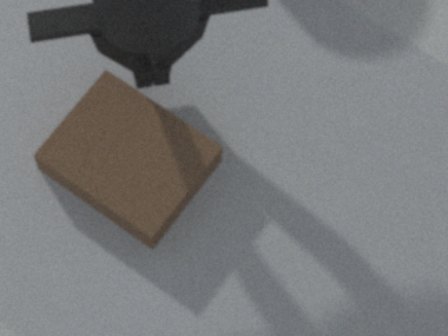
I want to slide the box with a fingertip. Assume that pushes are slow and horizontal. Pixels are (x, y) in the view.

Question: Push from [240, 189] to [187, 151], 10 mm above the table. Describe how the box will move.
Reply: It slides, and turns counterclockwise by about 15° (seen from above).
